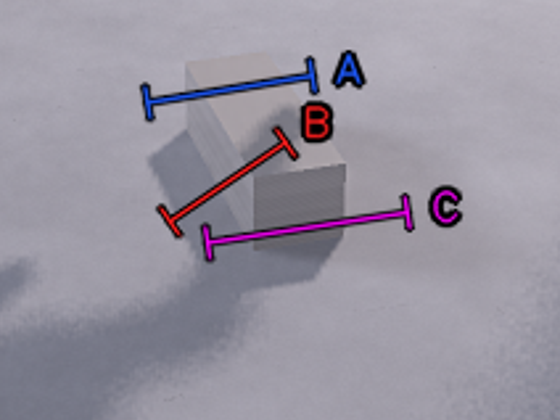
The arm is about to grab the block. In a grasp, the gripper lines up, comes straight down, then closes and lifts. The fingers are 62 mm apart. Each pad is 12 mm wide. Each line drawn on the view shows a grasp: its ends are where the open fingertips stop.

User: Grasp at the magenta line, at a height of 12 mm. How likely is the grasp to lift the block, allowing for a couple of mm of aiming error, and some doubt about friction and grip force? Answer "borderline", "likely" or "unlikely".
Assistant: unlikely
